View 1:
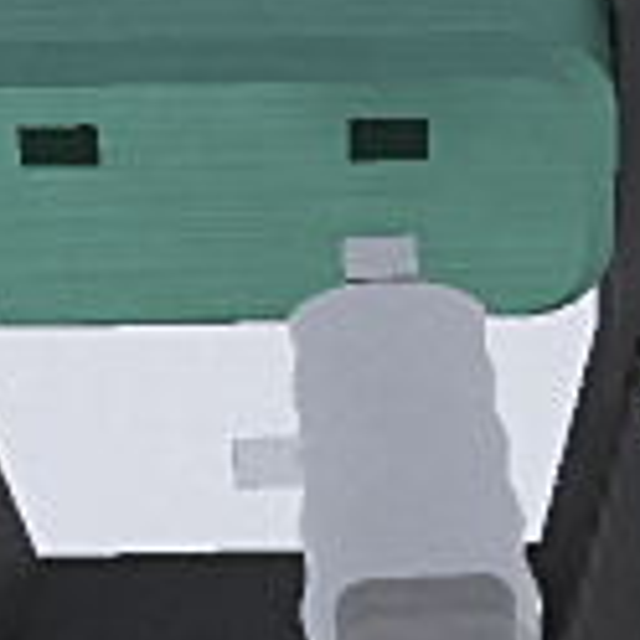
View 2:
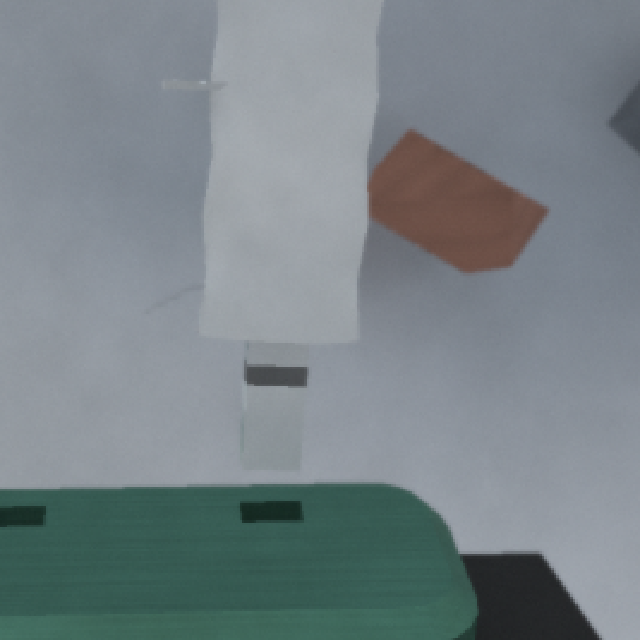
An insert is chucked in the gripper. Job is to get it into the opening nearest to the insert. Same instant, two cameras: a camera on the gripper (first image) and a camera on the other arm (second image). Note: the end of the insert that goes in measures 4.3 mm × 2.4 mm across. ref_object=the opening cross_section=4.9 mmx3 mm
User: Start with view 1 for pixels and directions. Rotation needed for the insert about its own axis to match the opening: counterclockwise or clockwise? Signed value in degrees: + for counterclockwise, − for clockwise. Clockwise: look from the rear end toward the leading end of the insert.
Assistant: 0.2
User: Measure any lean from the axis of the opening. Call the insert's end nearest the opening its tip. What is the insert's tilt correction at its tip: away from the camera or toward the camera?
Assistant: The tip needs 12.9° toward the camera.
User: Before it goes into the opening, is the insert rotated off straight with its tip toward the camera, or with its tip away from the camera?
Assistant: It's rotated with its tip away from the camera.
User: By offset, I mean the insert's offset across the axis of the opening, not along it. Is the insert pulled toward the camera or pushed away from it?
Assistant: pushed
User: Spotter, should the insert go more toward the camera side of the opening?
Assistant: Yes
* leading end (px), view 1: [379, 255]
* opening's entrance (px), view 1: [388, 140]
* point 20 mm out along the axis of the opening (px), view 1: [388, 341]
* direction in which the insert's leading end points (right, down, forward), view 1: [-0.09, -0.51, 0.86]
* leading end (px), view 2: [269, 465]
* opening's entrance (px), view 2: [271, 511]
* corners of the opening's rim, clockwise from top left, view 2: [239, 502], [300, 500], [304, 521], [241, 522]
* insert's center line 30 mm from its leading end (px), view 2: [297, 35]
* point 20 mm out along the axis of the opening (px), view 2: [279, 269]
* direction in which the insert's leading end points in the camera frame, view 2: [-0.04, 0.96, 0.28]
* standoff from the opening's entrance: 6.3 mm
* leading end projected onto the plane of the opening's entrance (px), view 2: [267, 539]
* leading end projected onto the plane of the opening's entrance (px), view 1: [379, 194]
